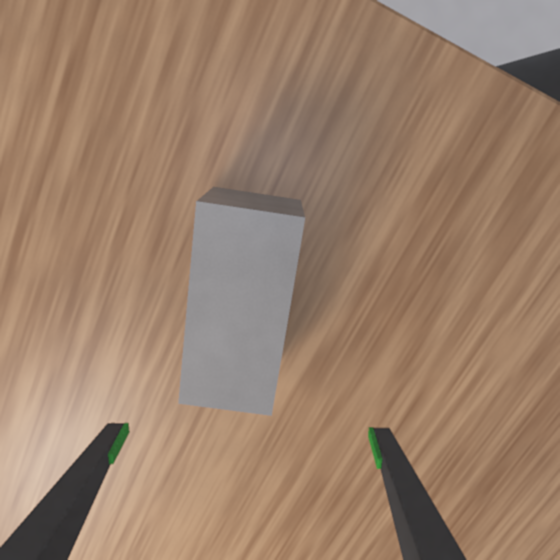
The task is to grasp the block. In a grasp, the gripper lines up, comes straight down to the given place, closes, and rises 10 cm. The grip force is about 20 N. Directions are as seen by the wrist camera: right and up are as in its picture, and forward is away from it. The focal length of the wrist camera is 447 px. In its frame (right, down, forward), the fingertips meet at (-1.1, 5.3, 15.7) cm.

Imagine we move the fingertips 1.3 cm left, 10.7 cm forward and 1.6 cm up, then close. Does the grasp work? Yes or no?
Yes
